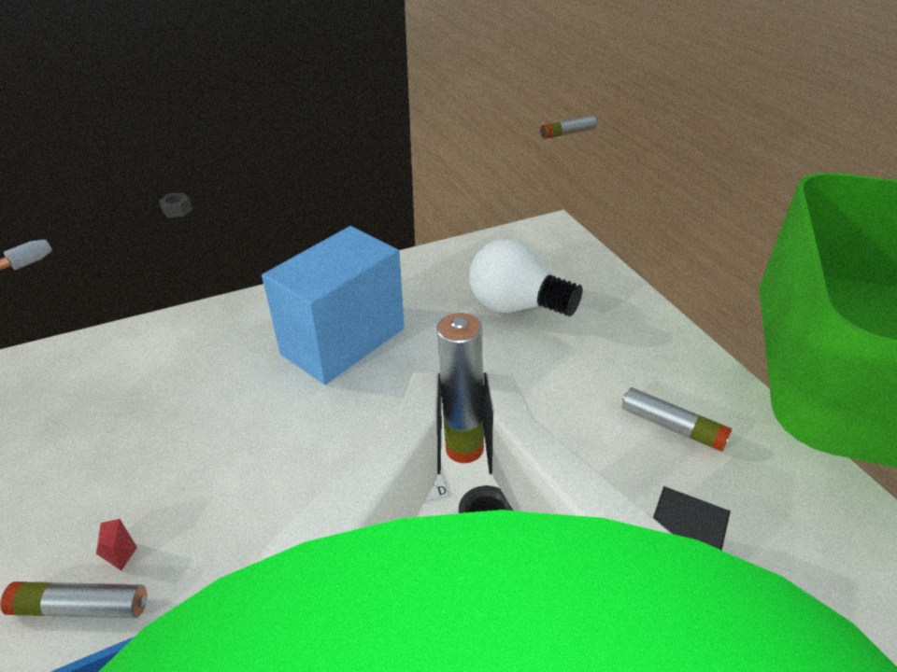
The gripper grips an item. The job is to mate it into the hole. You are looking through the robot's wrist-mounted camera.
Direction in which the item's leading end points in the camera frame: [0.04, 0.75, 0.65]
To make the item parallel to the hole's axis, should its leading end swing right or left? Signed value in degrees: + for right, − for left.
-2
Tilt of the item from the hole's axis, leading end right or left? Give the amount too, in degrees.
Right, 2 deg
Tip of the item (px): [464, 448]
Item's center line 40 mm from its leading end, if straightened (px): [466, 338]
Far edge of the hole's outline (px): [488, 493]
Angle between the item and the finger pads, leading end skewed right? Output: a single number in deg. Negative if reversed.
2
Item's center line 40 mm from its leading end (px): [459, 338]
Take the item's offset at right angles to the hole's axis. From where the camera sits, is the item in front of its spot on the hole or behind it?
behind
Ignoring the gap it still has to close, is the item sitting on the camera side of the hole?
No
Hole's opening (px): [487, 509]
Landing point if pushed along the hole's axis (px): [463, 506]
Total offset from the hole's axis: 7.3 mm
